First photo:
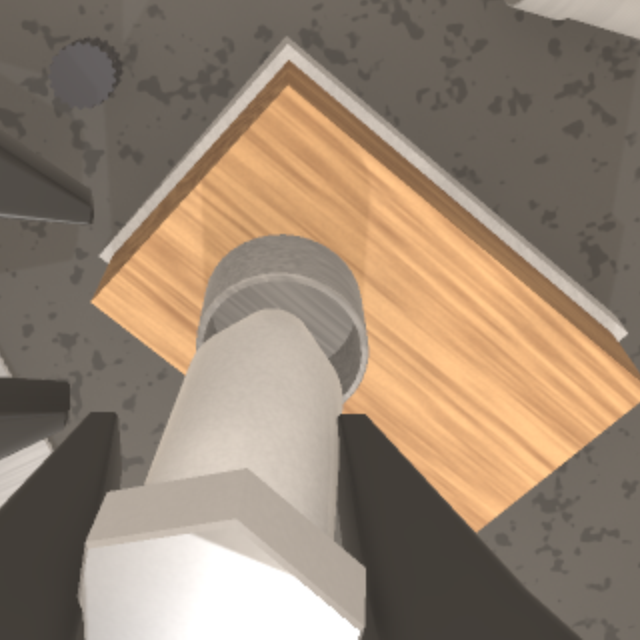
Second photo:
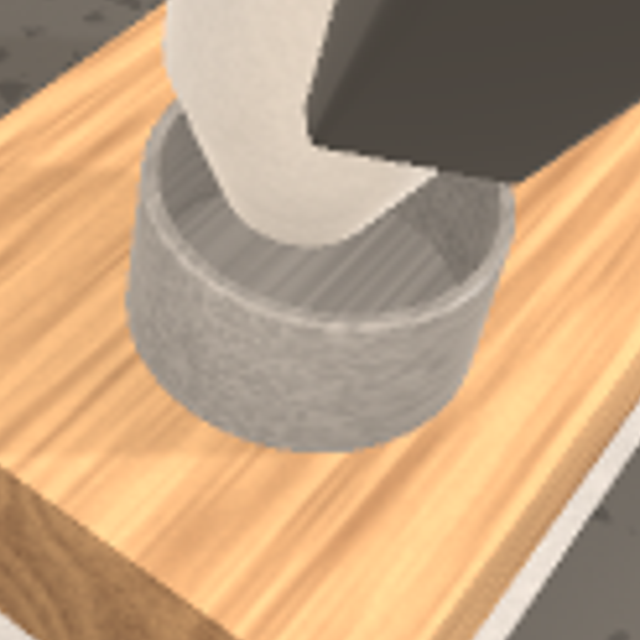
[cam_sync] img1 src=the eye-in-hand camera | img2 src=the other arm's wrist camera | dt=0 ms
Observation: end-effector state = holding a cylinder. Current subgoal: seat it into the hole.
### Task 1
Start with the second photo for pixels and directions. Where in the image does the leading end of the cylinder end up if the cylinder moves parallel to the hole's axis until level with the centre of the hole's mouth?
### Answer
(299, 189)

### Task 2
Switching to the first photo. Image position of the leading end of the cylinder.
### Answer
(274, 340)

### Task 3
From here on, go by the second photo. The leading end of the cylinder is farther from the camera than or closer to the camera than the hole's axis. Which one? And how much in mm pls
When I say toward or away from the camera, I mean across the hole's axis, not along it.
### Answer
Closer, 1.9 mm

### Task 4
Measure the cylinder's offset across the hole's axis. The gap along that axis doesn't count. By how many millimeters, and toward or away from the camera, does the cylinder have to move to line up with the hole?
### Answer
1.9 mm away from the camera.

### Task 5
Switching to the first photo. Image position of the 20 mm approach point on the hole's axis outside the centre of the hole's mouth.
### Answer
(279, 424)

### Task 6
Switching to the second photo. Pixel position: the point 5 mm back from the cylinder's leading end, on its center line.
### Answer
(310, 144)

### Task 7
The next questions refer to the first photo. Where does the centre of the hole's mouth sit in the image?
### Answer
(281, 351)

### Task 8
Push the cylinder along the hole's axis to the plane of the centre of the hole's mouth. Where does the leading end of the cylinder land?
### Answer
(275, 338)

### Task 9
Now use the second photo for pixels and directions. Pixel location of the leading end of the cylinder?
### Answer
(301, 182)

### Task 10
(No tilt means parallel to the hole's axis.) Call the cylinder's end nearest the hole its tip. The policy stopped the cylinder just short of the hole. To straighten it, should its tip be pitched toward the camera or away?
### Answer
Its tip should be pitched toward the camera.

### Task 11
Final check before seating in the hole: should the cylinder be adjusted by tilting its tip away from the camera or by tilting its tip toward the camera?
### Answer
It should be adjusted by tilting its tip 6° toward the camera.

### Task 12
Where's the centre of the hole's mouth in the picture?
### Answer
(331, 180)

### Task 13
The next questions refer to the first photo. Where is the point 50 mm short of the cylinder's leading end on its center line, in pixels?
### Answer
(225, 566)

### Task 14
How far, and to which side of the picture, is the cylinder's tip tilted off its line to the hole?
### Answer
6° to the right

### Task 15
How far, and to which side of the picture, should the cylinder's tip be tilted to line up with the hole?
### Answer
6° to the left

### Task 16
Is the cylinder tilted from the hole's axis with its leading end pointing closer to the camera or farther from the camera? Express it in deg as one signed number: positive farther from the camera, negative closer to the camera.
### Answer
0
